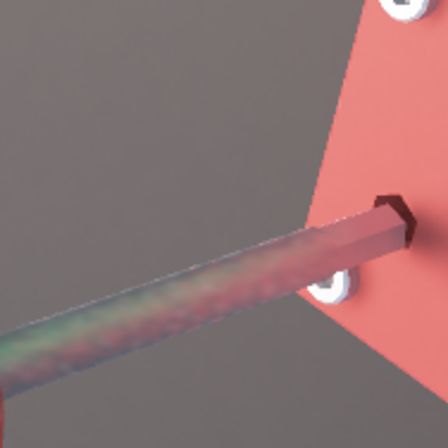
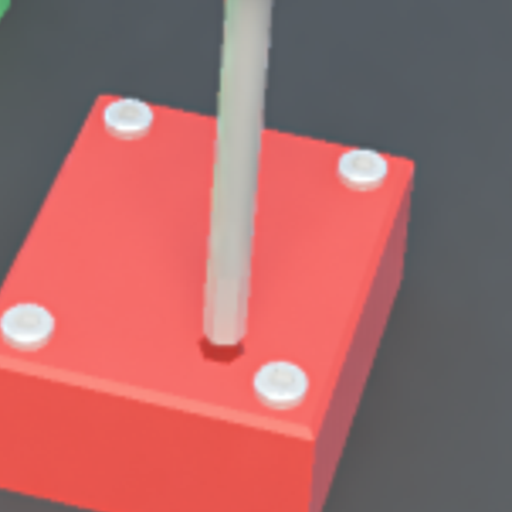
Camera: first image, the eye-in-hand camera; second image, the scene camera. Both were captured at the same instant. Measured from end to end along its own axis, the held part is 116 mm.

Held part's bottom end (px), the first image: (387, 228)
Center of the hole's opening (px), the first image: (392, 221)
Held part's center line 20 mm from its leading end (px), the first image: (241, 280)
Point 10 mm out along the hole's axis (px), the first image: (316, 243)
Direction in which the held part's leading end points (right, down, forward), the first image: [0.80, -0.17, 0.57]
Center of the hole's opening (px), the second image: (221, 347)
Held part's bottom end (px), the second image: (223, 334)
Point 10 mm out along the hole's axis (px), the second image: (225, 282)
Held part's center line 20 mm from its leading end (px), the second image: (234, 194)
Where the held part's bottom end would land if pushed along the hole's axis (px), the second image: (223, 343)
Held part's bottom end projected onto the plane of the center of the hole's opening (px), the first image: (398, 225)
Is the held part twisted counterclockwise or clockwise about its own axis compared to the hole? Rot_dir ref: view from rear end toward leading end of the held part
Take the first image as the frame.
Counterclockwise
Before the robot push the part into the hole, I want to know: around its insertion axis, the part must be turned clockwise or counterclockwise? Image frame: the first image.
Clockwise
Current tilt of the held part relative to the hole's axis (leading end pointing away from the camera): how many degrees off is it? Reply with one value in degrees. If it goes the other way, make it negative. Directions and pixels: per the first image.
3.2
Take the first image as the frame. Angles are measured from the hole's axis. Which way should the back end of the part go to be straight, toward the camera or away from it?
Away from the camera, by 3.2°.
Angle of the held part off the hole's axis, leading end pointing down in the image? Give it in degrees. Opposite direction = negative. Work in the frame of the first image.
-2.5
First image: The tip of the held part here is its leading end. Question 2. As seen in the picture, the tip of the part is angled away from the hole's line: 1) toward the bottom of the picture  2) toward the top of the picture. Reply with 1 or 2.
2
